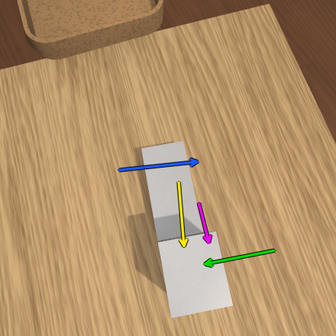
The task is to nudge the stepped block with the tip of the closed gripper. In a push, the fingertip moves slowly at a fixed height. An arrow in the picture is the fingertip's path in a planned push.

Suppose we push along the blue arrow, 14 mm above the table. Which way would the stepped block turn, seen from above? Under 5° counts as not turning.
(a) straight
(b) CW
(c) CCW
b
